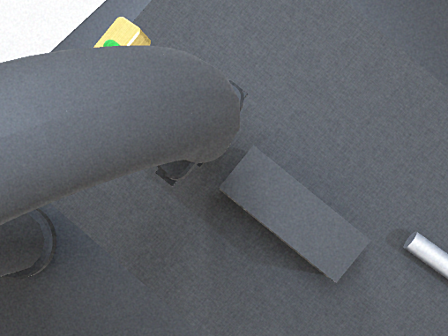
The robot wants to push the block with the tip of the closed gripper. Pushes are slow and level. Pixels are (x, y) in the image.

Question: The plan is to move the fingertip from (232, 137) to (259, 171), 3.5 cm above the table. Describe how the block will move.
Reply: It slides along with almost no turn.
